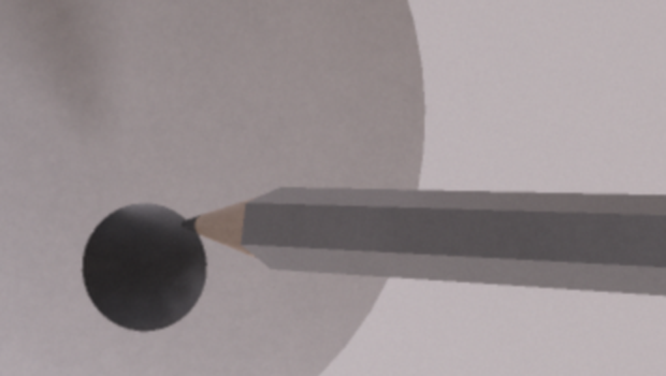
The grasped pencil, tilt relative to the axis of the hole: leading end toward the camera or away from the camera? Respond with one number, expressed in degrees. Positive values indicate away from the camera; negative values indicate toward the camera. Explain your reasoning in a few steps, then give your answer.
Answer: If it were straight, the grasped pencil would be seen about 30° from end-on
It's seen about 31° from end-on
Its tail end leans 31 - 30 = 1° away from the camera, so its leading end points toward the camera
So: -1

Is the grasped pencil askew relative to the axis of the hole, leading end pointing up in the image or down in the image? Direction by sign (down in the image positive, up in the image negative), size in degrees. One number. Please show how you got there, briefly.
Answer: Leading end at [184, 224]
50 mm back along its center line: [526, 239]
If it were straight, that would be at [518, 214]
The difference has a component of 24.3 px down in the image
At about 12.2 px/mm, that's 24.3 / 12.2 = 2.0 mm
Its tail end leans asin(2.0 / 50) = 2° that way, so its leading end points up in the image
So: -2

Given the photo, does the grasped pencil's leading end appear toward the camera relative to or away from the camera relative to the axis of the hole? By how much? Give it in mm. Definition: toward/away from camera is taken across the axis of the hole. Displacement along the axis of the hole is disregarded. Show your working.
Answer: Leading end at [184, 224], hole at [146, 267]
Gap along the axis ≈ 10.7 mm
Pushed straight in, it lands at [127, 225]
Its miss has a component of 17.5 px toward the camera
Scale that way ≈ 9.45 px/mm
Offset = 17.5 / 9.45 = 1.9 mm
So: toward, 1.9 mm

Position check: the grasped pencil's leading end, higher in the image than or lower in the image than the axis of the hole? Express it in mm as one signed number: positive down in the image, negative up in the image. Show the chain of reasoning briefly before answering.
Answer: Leading end at [184, 224], hole at [146, 267]
Gap along the axis ≈ 10.7 mm
Pushed straight in, it lands at [127, 225]
Its miss has a component of 41.9 px up in the image
Scale that way ≈ 9.66 px/mm
Offset = 41.9 / 9.66 = 4.3 mm
So: -4.3
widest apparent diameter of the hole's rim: 129 px
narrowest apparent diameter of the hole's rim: 124 px
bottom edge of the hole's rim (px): [147, 331]
